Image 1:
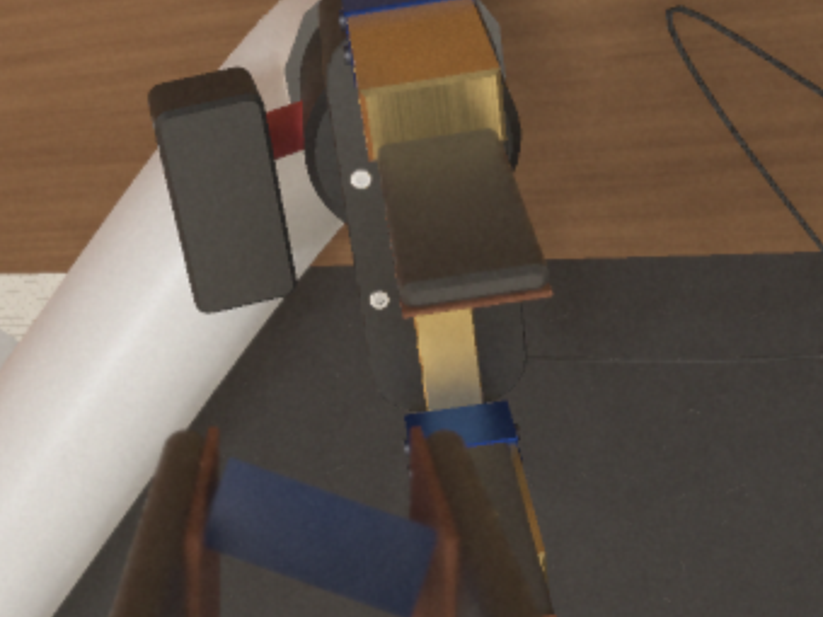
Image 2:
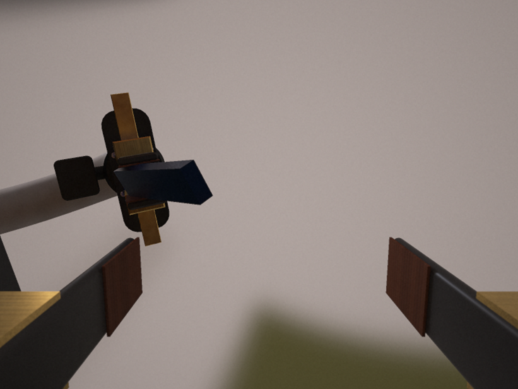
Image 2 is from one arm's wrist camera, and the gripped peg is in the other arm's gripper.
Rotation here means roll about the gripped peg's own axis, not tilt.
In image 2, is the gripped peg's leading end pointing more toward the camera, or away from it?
Toward

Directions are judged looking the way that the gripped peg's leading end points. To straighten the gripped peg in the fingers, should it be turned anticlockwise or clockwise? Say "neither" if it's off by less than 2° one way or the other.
Anticlockwise

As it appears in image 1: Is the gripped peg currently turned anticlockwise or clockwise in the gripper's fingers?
Clockwise

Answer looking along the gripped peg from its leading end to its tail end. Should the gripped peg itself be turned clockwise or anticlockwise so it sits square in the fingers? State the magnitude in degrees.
19° clockwise

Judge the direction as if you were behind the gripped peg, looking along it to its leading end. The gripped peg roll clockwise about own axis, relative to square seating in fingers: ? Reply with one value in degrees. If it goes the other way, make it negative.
+19
